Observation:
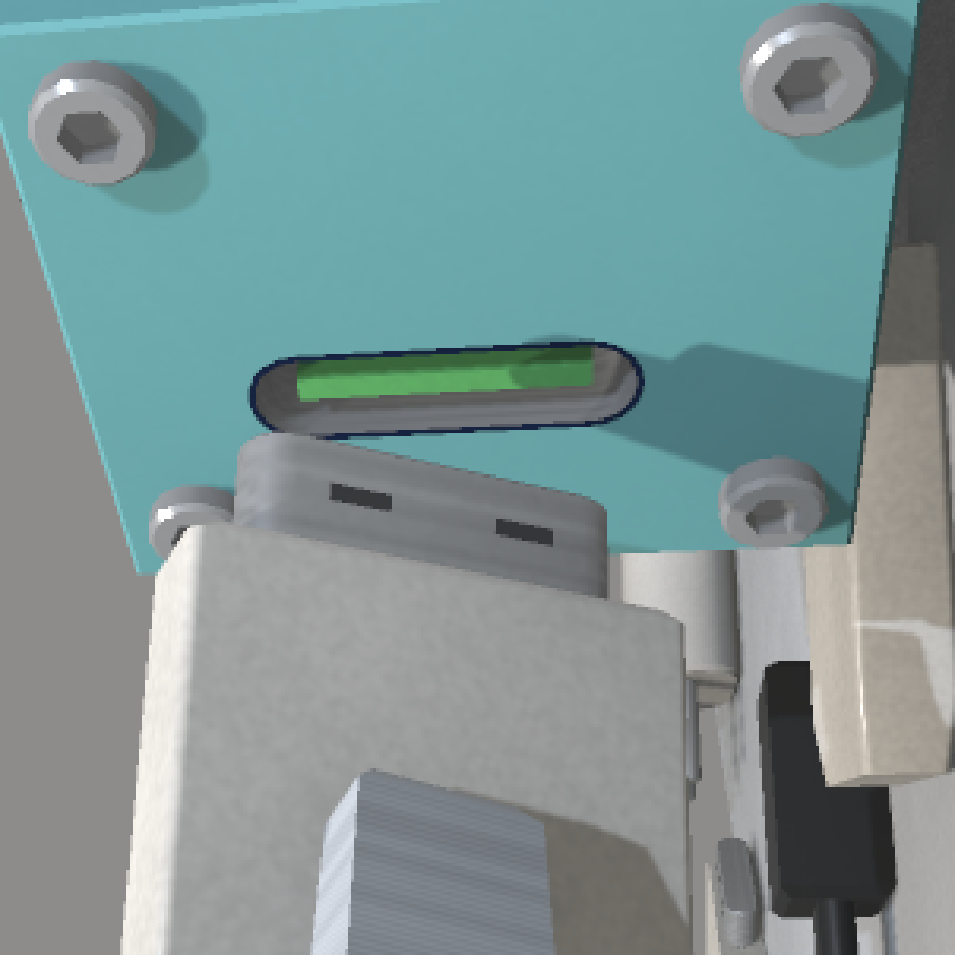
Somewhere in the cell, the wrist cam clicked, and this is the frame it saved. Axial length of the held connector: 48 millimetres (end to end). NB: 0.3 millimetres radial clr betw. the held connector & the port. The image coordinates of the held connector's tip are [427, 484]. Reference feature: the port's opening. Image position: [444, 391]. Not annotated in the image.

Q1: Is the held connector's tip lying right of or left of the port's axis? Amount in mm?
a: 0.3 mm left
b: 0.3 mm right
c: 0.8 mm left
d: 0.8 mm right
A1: c
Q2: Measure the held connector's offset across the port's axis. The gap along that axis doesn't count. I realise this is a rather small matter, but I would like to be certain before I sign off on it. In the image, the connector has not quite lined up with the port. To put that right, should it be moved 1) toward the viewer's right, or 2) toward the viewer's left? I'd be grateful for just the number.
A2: 1
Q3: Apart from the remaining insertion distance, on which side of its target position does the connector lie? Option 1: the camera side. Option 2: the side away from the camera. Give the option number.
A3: 1
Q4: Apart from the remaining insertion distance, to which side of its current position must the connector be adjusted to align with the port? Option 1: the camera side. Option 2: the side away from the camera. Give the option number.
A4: 2
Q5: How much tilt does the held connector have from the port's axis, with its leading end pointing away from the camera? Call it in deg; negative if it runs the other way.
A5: -15
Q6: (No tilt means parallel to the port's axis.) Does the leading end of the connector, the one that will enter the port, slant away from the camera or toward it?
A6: toward
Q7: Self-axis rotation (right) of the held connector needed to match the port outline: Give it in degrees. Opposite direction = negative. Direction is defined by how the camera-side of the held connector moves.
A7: -28
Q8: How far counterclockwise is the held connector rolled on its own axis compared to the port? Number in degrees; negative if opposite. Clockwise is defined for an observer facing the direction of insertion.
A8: -28
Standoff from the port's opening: 8.5 mm
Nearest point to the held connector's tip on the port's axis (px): [441, 493]
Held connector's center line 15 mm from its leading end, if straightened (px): [420, 690]
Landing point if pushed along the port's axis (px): [430, 382]
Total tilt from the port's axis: 15°
